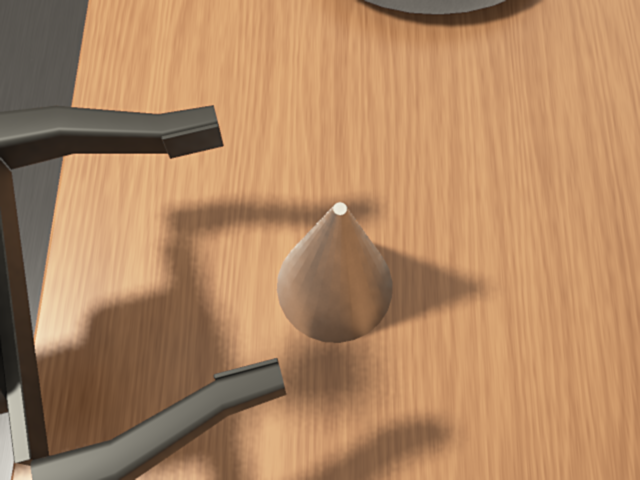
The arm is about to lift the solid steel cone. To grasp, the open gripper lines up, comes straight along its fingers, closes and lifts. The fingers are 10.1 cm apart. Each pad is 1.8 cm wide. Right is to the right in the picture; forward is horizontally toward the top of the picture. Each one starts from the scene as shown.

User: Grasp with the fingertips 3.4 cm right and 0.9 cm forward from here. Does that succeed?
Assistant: No

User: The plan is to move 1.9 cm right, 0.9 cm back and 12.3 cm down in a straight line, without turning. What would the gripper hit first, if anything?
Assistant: The table
